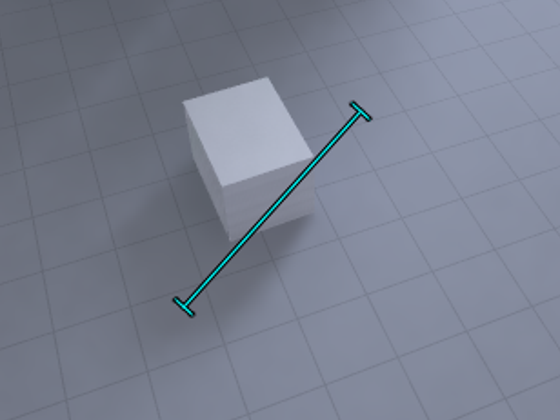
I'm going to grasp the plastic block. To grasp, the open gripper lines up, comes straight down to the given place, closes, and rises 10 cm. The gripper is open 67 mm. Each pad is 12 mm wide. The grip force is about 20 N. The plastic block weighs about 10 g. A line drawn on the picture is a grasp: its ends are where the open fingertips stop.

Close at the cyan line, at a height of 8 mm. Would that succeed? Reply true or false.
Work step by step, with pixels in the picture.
Open fingertips: (183, 307) and (360, 111)
Way in: clear.
The fingers overlap it by 12 mm from their tips.
They meet a corner or a slope.
That's too steep for friction to hold.
Answer: false
